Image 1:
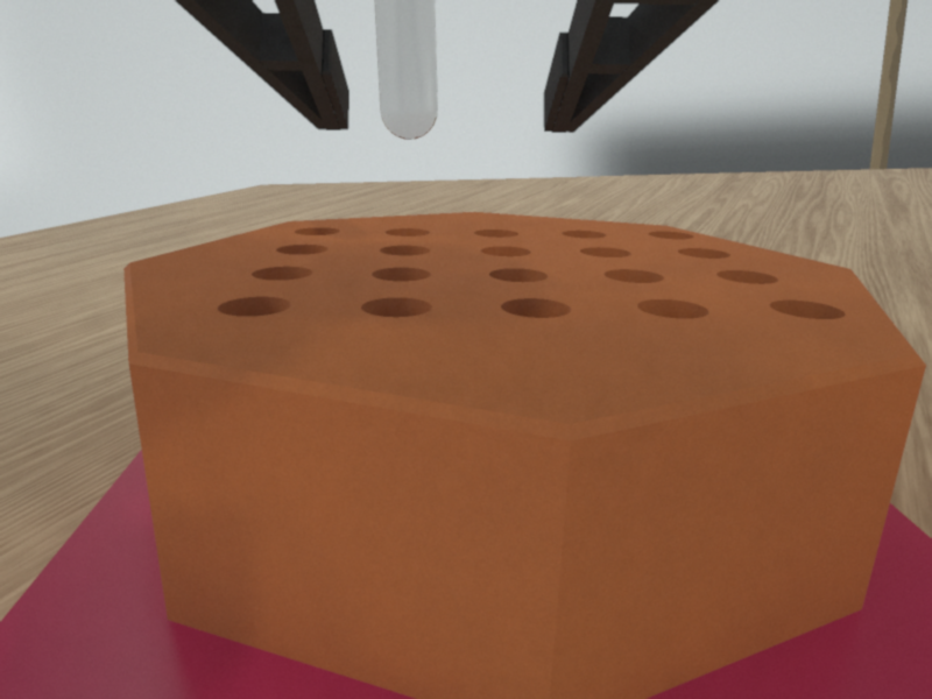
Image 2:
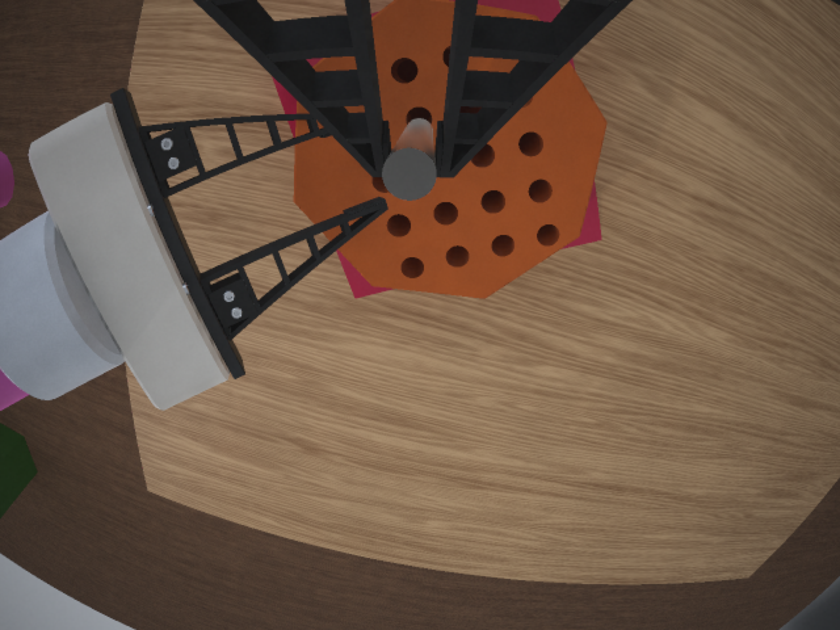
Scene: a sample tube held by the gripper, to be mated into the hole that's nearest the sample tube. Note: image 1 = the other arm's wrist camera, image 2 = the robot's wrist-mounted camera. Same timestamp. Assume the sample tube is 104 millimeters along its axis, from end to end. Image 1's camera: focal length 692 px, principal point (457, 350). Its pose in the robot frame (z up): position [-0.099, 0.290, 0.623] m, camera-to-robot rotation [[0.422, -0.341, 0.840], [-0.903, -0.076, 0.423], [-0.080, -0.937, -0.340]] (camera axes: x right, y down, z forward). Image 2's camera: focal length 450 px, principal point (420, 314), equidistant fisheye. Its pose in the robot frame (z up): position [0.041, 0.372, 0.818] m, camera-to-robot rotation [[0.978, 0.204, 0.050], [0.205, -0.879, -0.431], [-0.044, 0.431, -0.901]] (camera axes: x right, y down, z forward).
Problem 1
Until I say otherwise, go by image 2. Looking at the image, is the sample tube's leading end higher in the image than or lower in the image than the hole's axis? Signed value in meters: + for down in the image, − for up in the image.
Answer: +0.0019

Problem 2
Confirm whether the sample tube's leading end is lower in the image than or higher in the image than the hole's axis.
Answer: lower

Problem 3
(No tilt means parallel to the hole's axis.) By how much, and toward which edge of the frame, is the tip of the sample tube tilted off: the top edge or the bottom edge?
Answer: 2° toward the bottom edge

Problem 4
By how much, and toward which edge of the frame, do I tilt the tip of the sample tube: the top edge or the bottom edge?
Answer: 2° toward the top edge
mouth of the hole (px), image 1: (401, 274)
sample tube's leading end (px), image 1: (410, 139)
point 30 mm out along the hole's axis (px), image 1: (400, 132)
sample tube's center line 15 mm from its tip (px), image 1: (407, 61)
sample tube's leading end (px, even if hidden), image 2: (419, 130)
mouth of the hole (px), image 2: (419, 119)
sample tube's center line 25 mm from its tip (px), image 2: (418, 136)
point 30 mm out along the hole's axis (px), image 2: (417, 126)
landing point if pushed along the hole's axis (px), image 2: (420, 123)
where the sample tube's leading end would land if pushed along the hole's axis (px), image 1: (410, 273)
